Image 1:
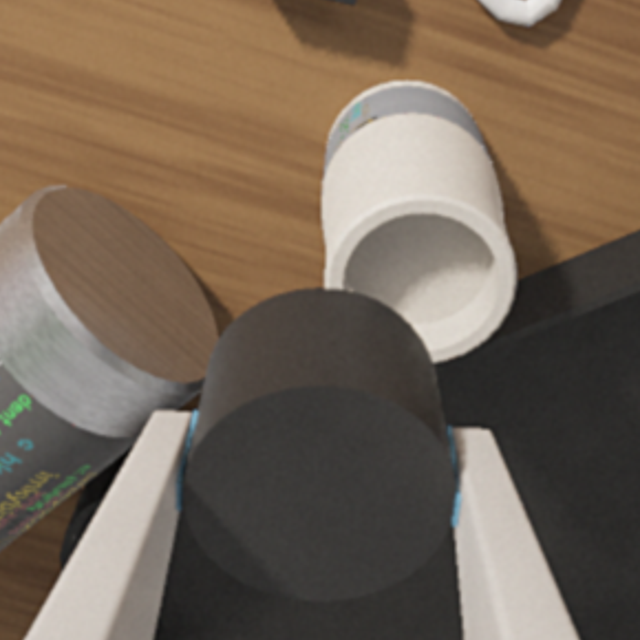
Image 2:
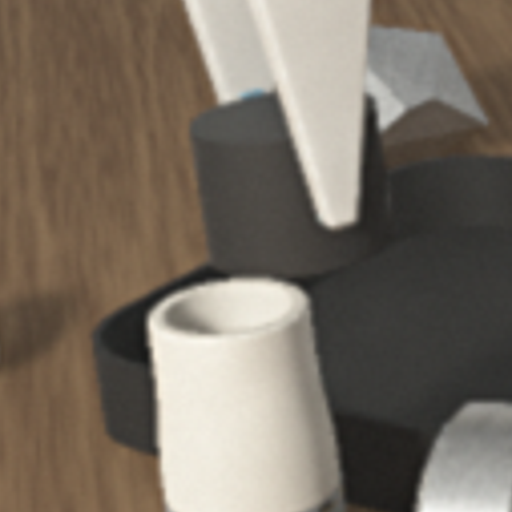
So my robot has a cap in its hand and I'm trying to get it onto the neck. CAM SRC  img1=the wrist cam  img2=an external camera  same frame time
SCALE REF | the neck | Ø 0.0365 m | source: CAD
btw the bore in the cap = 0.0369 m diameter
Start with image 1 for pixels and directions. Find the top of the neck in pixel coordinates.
[420, 284]
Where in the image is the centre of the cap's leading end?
[321, 388]
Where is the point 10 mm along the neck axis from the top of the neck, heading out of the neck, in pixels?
[423, 310]
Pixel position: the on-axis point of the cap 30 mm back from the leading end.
[320, 499]
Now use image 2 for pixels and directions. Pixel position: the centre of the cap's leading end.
[301, 246]
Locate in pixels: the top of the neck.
[227, 308]
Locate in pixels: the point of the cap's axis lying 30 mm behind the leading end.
[282, 115]
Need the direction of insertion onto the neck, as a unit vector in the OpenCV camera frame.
[0.14, 0.97, 0.20]
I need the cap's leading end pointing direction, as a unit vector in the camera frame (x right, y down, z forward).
[0.15, 0.97, 0.17]
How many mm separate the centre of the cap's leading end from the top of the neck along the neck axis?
17.0 mm
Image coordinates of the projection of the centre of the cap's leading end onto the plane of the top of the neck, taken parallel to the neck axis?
[311, 318]
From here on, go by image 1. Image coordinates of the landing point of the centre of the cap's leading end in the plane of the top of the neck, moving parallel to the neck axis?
[324, 339]
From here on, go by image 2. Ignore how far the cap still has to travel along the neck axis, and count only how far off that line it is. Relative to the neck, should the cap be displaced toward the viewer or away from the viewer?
Away from the viewer
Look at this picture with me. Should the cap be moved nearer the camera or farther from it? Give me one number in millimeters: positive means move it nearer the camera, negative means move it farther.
-12.8 mm
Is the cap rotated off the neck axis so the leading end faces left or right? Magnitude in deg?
right, 1 degree
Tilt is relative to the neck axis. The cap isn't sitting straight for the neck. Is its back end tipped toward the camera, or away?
Away
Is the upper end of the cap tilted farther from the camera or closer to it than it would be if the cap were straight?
farther
